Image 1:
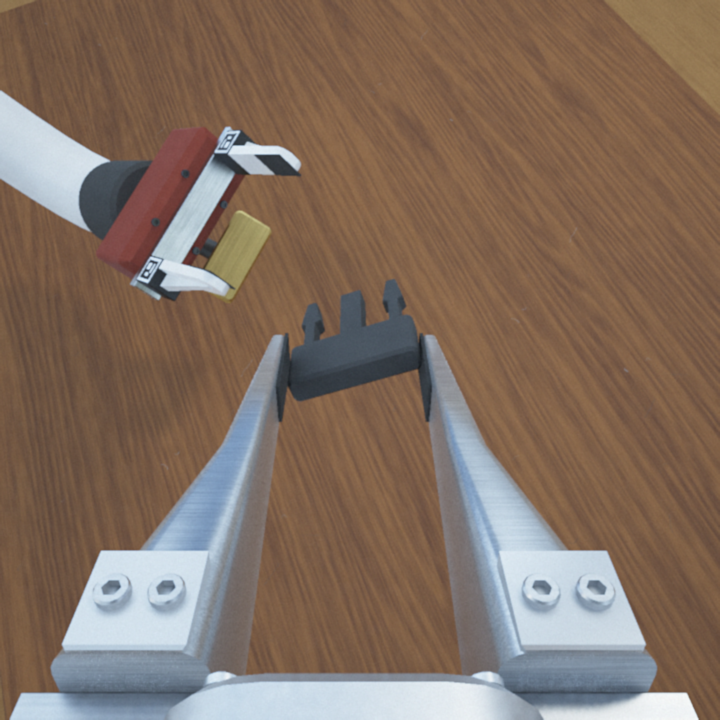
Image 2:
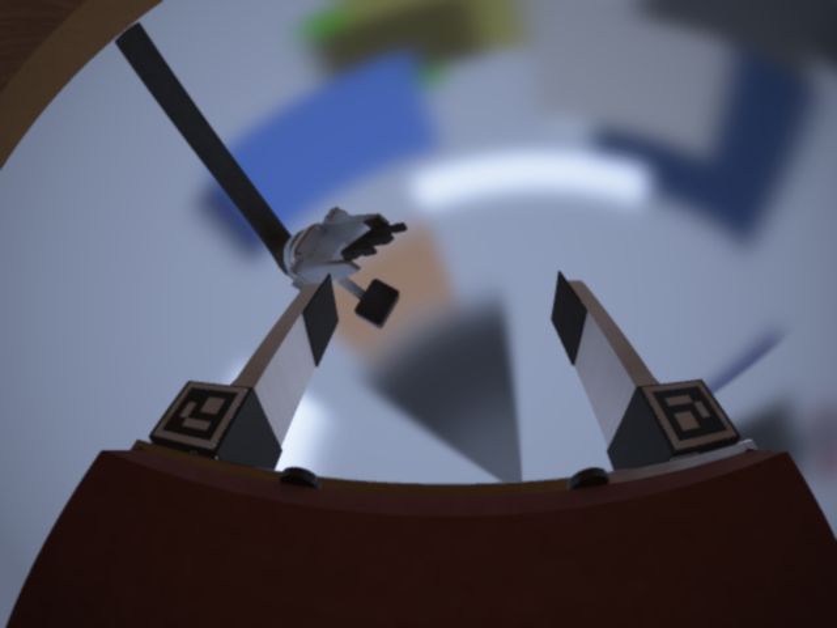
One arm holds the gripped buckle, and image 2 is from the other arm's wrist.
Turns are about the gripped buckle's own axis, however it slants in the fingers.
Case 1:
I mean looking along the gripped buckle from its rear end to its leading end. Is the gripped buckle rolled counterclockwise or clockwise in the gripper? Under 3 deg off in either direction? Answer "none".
Counterclockwise
